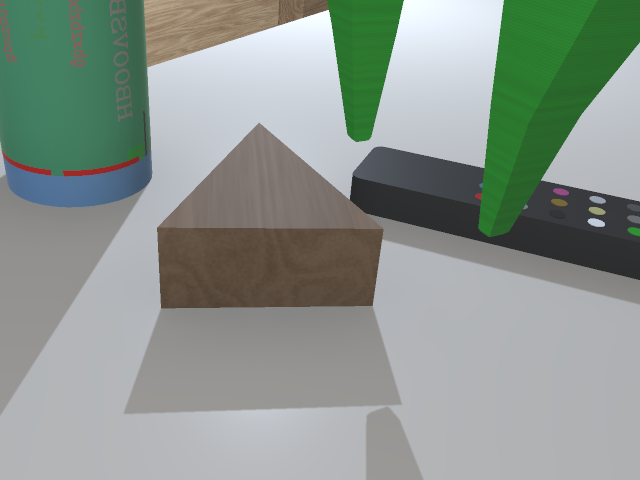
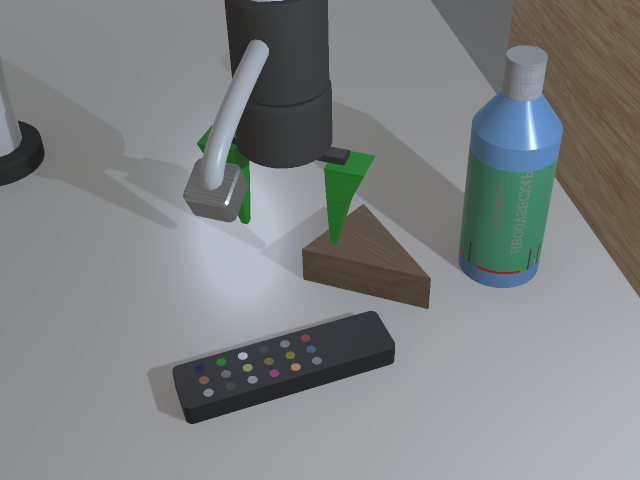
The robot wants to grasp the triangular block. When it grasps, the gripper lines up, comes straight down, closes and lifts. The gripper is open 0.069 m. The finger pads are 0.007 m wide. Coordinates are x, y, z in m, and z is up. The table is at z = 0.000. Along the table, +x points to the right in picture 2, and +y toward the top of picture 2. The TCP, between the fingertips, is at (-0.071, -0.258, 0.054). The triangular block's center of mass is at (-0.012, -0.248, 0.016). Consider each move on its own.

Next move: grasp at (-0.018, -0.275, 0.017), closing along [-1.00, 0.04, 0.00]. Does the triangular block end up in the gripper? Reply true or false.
false

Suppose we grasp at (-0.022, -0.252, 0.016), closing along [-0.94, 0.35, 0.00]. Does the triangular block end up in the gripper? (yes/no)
no

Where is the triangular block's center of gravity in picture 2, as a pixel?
(364, 257)
